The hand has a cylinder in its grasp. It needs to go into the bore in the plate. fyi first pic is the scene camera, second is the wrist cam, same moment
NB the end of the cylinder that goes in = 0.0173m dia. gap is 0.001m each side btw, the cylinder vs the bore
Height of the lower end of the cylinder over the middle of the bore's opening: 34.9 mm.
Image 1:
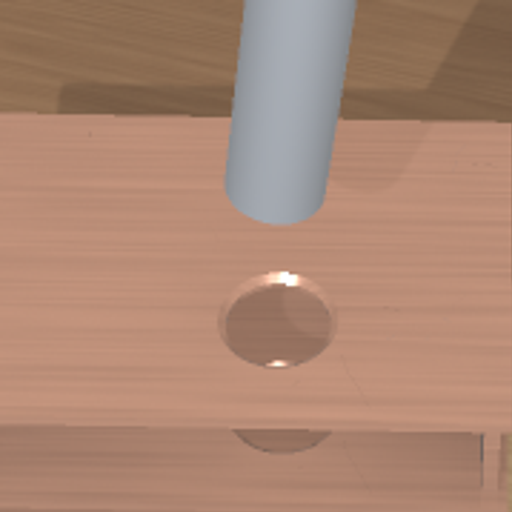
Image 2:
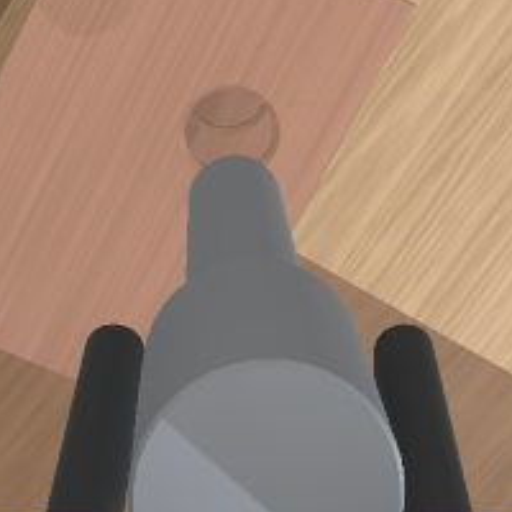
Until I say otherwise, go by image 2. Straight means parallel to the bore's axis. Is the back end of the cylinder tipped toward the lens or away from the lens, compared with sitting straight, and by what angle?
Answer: Toward the lens, 9°
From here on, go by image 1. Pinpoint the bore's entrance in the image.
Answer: (278, 320)
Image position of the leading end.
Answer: (275, 187)
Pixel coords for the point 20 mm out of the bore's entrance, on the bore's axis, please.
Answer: (273, 247)
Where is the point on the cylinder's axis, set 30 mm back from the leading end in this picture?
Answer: (293, 51)
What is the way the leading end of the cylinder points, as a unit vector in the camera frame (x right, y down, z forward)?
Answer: [-0.15, 0.56, 0.82]
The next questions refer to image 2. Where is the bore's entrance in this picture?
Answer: (229, 134)
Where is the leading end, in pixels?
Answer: (234, 201)
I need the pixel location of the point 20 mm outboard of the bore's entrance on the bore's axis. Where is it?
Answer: (232, 172)
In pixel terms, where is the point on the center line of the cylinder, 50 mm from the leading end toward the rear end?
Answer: (246, 304)
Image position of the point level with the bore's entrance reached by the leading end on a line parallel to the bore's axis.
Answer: (229, 130)
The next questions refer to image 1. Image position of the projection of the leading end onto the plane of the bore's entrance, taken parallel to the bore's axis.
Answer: (282, 318)
